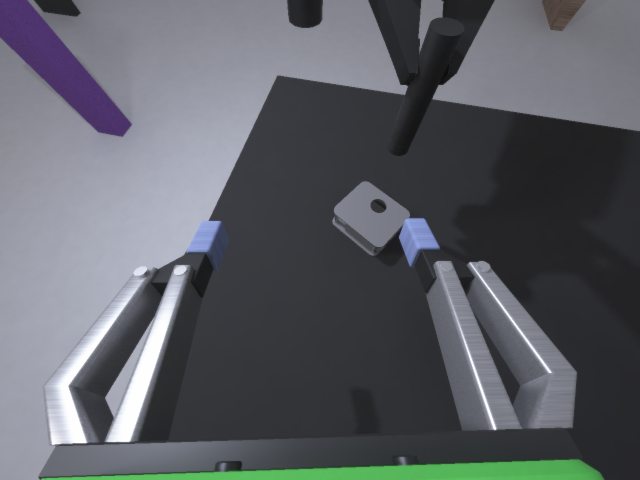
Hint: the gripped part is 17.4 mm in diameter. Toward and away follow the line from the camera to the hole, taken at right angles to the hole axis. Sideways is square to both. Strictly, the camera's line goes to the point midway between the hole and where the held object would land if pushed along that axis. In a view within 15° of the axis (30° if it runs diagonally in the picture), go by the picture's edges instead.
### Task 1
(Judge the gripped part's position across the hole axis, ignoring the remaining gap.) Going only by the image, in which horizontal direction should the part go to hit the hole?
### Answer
Rightward
